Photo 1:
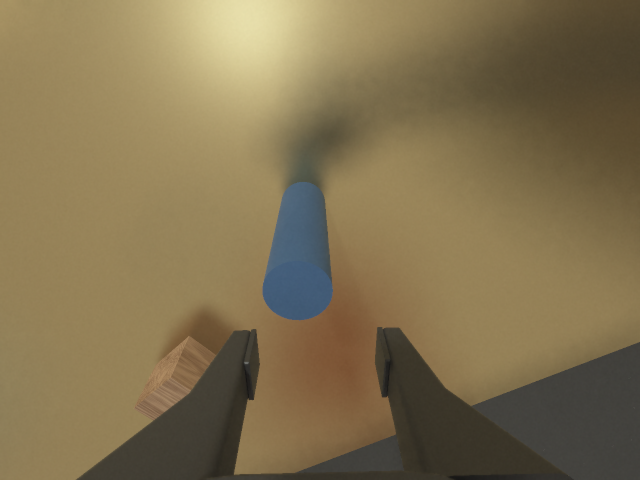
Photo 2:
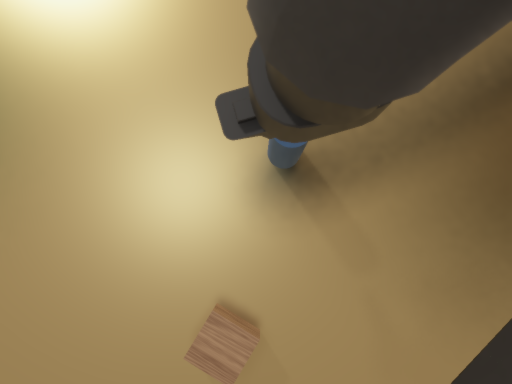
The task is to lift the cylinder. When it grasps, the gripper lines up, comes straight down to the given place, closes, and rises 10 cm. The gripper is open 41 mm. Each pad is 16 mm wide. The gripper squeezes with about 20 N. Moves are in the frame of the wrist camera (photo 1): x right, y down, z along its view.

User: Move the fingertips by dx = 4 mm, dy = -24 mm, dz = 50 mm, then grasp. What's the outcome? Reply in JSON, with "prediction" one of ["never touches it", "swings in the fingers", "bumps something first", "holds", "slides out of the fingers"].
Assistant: {"prediction": "bumps something first"}
